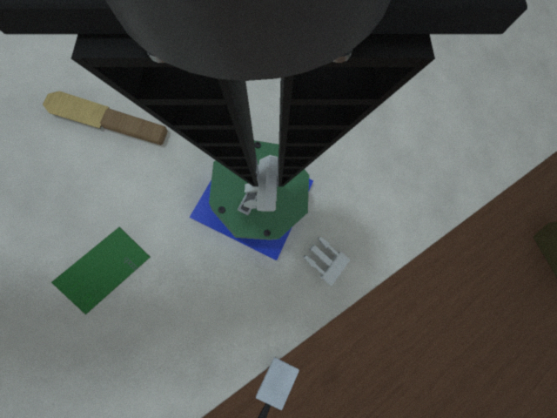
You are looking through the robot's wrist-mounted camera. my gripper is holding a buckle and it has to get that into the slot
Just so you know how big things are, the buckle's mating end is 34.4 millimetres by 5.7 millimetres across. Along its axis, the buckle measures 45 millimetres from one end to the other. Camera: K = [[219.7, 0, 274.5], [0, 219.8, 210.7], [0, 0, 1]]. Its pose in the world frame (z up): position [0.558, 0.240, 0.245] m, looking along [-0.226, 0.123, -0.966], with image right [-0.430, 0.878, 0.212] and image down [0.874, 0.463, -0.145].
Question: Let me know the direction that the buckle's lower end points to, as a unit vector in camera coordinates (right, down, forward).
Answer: [-0.49, 0.00, 0.87]

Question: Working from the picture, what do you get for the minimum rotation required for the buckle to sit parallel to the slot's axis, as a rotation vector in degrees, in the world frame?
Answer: [19, 0, 0]

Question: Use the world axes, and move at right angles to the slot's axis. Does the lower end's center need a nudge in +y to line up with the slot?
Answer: Yes

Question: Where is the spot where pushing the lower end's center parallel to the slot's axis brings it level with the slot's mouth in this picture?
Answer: [247, 189]

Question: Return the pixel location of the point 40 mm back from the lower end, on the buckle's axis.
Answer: [269, 183]

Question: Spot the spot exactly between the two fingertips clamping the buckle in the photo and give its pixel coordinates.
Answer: [268, 180]

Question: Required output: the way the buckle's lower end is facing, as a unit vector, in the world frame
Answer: [0.01, -0.32, -0.95]

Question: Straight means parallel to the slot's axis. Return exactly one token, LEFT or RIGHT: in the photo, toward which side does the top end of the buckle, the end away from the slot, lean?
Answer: RIGHT

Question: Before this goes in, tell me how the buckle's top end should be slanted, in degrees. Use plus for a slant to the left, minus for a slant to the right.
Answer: +17°

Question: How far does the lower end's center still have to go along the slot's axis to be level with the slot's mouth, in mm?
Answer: Hard to tell from nearly end-on: probably 0 to 19 mm. A side view would help.

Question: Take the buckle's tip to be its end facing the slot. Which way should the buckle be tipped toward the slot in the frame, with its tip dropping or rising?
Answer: dropping

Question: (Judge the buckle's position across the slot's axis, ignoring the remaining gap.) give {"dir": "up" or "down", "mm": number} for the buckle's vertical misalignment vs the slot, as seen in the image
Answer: {"dir": "up", "mm": 2.6}

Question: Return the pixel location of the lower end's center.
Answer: [247, 188]

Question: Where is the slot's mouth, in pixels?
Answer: [253, 192]

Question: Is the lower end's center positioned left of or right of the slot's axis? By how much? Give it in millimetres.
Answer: Left, 5.3 mm

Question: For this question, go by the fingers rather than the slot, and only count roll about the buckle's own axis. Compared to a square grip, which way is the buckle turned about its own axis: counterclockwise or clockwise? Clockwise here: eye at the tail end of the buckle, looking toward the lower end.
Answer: Clockwise

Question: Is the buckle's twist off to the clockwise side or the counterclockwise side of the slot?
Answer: counterclockwise

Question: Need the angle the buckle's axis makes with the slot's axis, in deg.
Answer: 19°
